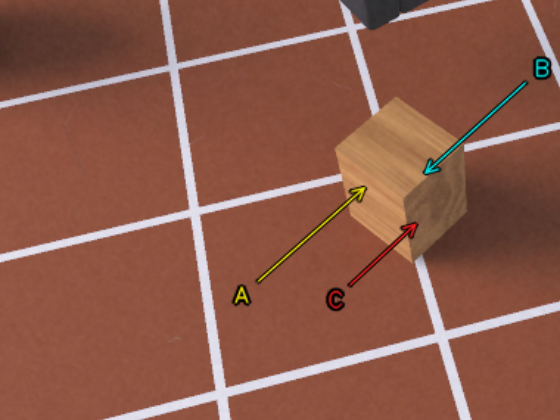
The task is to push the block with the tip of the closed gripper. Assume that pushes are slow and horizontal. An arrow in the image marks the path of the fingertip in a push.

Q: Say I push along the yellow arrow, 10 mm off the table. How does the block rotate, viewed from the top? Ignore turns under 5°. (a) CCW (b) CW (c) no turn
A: b
